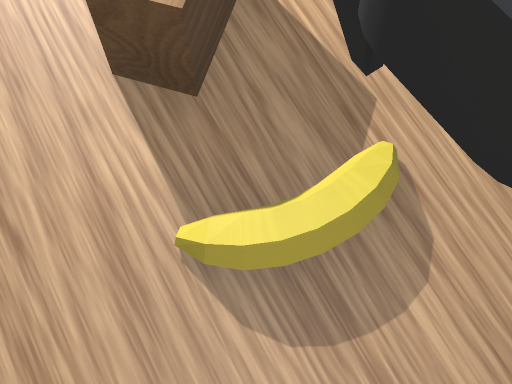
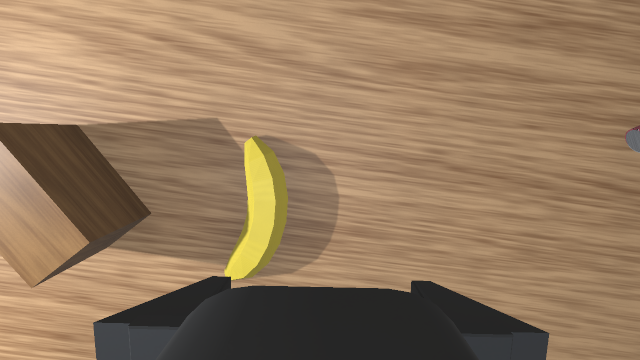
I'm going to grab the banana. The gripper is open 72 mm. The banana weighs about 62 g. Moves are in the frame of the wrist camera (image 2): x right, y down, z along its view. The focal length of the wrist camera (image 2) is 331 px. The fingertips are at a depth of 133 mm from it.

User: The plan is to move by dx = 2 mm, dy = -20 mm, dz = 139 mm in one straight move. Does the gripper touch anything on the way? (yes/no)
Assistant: yes
